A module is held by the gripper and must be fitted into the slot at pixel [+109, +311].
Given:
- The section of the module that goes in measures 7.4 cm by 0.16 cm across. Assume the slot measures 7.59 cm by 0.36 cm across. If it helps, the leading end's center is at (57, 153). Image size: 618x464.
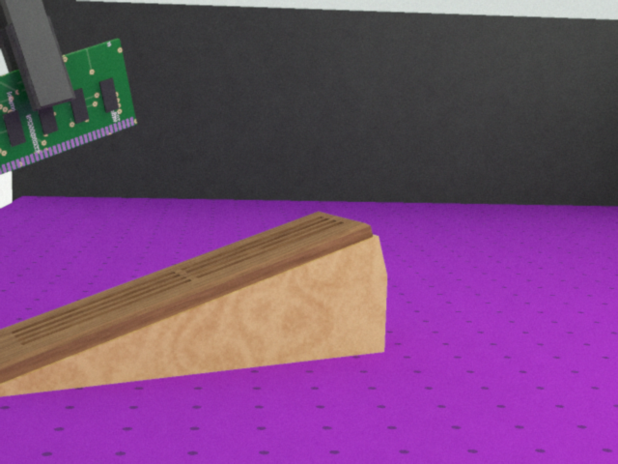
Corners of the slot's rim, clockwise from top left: (20, 343), (189, 279), (192, 280), (22, 345)
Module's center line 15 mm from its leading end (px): (49, 119)
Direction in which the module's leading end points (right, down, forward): [0.10, 0.87, 0.49]
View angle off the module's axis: 68°
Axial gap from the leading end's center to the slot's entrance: 69 mm
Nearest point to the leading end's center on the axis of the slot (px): (60, 153)
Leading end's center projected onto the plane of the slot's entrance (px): (106, 309)
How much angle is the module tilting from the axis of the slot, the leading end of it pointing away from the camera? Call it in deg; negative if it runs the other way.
15
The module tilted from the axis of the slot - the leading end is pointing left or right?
Left
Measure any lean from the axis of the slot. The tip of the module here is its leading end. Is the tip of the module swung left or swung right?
It's swung left.
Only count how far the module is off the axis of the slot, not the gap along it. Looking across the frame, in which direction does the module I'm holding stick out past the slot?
To the left.
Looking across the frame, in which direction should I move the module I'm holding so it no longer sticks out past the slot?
To the right.
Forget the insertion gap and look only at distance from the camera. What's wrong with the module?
Too far from the camera.
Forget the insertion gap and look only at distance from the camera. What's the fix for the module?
Move it toward the camera.
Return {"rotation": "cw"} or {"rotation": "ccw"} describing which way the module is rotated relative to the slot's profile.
{"rotation": "ccw"}
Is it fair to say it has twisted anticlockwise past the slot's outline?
Yes
